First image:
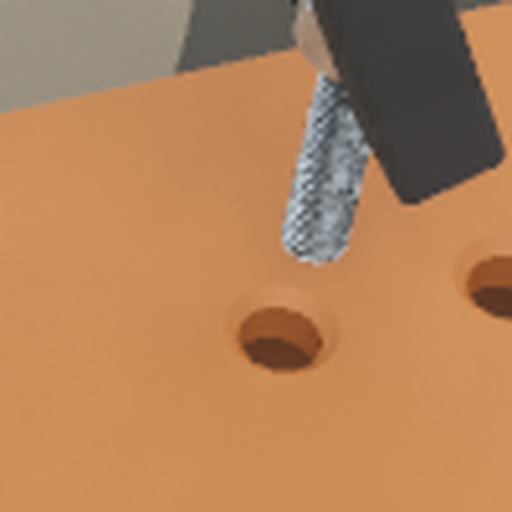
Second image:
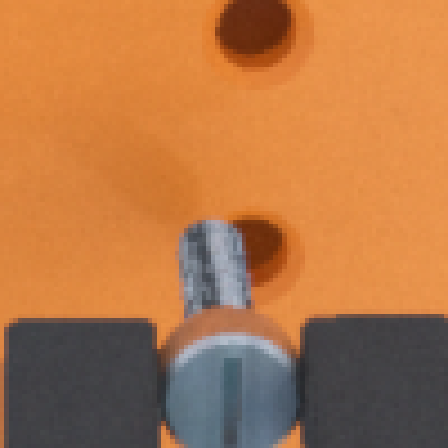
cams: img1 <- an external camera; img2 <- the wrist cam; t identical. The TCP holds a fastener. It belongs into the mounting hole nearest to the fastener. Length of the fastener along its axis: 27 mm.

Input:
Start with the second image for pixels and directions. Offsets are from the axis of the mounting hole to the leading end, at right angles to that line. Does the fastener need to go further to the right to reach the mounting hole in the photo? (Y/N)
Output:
Y
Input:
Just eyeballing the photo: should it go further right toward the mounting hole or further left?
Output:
It should go further right.
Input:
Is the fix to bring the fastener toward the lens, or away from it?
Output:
Away from the lens, 3.8 mm.
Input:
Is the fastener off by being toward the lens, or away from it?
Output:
Toward the lens, 3.8 mm.
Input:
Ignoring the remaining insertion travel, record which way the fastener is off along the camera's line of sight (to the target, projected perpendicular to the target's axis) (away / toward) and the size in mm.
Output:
Toward, 3.8 mm
